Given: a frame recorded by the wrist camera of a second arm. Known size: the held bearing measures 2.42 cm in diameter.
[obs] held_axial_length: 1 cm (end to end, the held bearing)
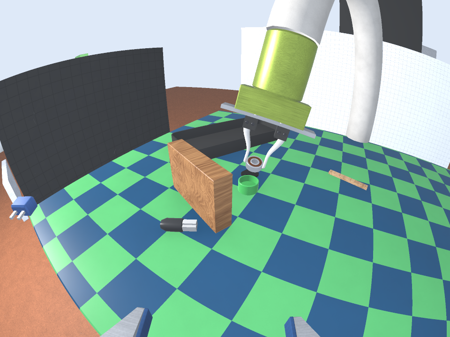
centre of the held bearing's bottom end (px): (253, 166)
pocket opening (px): (248, 180)
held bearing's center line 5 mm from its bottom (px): (254, 163)
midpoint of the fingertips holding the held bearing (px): (254, 164)
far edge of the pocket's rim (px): (249, 175)
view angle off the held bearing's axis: 44°
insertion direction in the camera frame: [0.01, 0.86, 0.51]
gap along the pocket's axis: 4.9 mm
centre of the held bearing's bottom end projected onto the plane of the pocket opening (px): (253, 169)

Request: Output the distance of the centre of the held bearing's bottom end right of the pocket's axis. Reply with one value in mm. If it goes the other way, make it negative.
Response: 5.6

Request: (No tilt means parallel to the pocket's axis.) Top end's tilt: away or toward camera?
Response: toward

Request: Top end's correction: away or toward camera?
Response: away

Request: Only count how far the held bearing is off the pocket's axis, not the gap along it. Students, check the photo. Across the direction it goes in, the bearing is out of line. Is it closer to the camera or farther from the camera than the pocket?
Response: Farther

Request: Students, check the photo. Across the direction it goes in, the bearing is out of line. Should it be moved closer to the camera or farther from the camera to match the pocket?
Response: Closer
